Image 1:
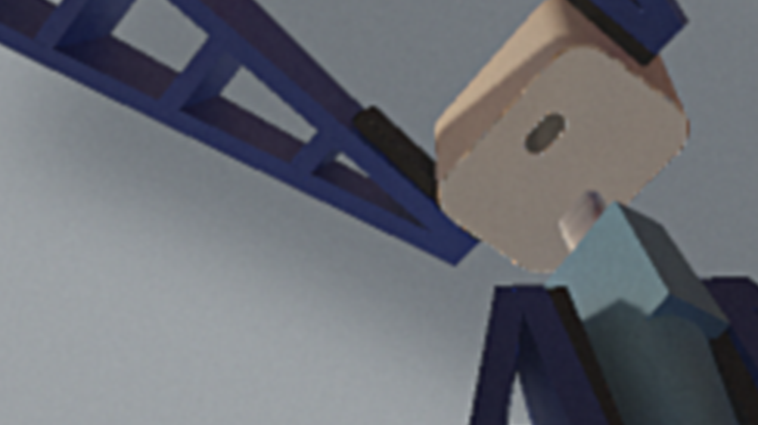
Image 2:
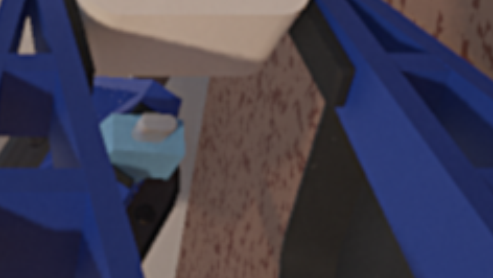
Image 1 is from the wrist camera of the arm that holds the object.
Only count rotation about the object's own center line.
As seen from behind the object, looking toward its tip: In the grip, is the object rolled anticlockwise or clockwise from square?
Clockwise
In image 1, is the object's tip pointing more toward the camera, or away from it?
Away
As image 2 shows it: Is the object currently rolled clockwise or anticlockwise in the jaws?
Anticlockwise
